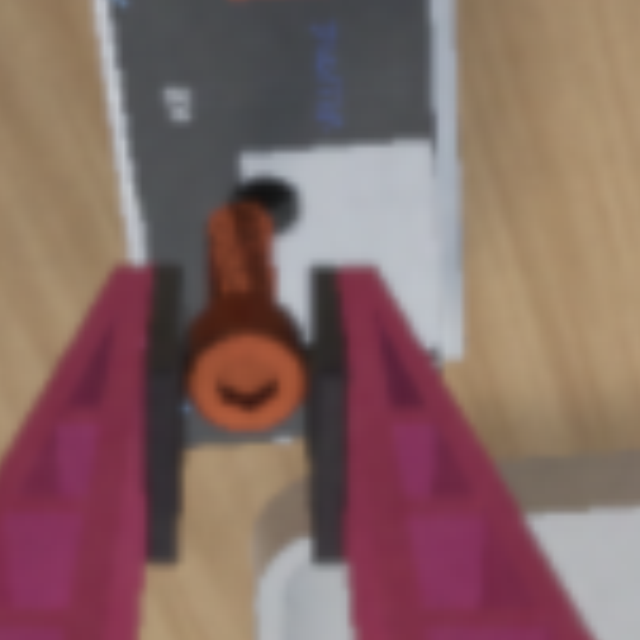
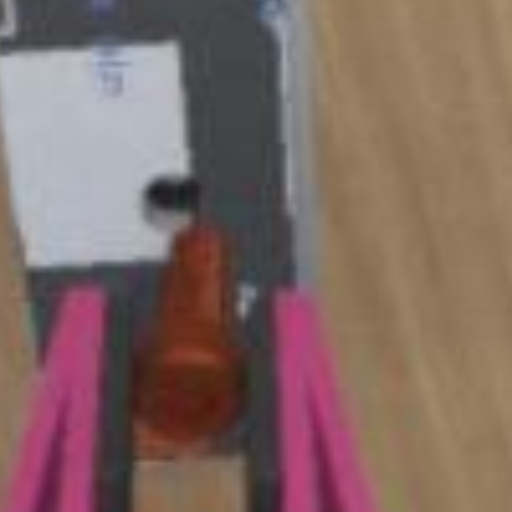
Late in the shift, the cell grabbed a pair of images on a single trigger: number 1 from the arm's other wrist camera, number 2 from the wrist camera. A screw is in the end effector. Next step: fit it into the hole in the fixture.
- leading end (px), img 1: (239, 232)
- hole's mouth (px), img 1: (265, 208)
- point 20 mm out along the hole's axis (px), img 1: (267, 332)
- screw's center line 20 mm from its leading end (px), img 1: (245, 351)
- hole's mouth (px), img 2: (173, 206)
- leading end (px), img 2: (196, 252)
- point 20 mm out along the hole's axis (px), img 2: (170, 304)
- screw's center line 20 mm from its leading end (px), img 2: (190, 369)
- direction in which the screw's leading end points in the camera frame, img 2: [0.00, -0.62, 0.79]
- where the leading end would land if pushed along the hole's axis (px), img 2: (196, 221)
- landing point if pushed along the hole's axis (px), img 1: (239, 193)

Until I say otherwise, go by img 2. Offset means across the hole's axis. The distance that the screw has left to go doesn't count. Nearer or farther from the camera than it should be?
farther

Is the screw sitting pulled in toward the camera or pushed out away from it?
Pushed out away from the camera, 1 mm.

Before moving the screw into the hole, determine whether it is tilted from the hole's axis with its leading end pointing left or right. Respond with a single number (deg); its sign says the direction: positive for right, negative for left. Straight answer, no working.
2
